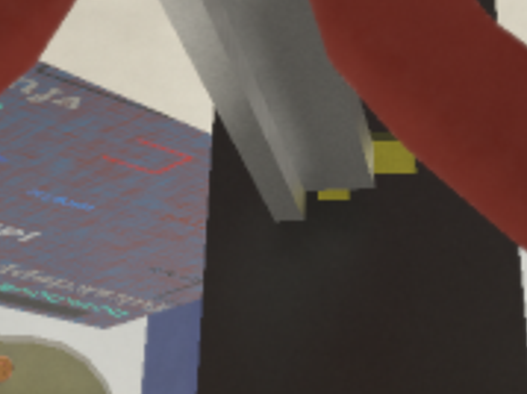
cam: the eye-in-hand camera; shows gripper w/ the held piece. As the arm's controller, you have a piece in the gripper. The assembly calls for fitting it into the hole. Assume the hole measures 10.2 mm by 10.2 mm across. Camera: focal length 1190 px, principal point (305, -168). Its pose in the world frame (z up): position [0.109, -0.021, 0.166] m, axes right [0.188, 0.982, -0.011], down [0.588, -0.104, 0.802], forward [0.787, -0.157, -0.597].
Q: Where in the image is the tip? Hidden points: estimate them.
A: (325, 171)

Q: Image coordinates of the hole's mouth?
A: (366, 152)

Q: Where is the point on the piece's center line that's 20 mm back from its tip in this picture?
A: (292, 86)

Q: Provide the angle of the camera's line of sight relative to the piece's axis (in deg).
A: 22°

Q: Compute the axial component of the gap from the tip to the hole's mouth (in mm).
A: 5.5 mm

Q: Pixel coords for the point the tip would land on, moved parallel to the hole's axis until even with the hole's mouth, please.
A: (325, 190)

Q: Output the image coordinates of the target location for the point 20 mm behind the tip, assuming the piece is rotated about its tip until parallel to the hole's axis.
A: (326, 85)

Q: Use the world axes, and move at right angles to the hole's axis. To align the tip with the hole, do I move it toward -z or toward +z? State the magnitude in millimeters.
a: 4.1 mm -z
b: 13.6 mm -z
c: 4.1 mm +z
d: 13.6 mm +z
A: a

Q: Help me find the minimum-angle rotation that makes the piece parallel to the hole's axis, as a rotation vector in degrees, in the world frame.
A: [0, 0, -8]

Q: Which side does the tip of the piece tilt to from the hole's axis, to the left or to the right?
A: right

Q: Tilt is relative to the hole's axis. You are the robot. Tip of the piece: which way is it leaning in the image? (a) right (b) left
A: a

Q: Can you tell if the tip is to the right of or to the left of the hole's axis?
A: left

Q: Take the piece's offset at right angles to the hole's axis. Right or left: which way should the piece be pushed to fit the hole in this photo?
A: It should be pushed to the right.

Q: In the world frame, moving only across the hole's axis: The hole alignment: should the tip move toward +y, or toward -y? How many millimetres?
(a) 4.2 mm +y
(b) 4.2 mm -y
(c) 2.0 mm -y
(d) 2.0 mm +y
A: a

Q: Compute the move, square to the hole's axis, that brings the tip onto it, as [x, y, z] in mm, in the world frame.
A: [0.8, 4.2, -4.1]

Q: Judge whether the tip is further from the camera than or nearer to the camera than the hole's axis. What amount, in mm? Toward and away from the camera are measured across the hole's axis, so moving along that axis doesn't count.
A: nearer, 4.4 mm

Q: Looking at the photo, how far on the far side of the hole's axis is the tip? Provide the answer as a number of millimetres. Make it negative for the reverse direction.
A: -4.4

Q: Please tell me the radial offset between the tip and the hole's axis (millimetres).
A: 6.0 mm
